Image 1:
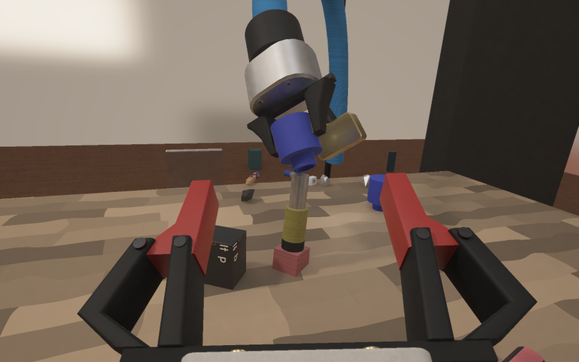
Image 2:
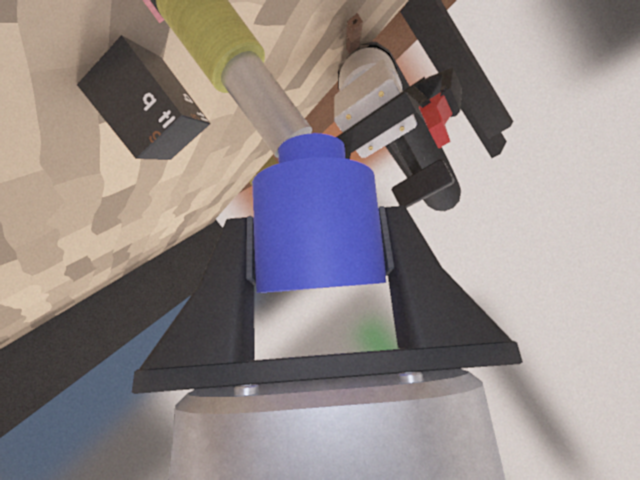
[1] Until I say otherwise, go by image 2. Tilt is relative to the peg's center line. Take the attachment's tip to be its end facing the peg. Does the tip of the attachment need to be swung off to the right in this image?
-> No.
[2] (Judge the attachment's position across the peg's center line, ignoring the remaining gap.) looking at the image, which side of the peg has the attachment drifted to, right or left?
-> right
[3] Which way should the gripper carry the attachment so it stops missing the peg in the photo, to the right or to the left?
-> It should carry it to the left.
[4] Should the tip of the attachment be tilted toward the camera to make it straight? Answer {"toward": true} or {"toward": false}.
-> {"toward": true}
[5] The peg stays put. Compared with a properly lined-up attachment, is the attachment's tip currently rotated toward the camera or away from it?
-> The tip is rotated 16° away from the camera.
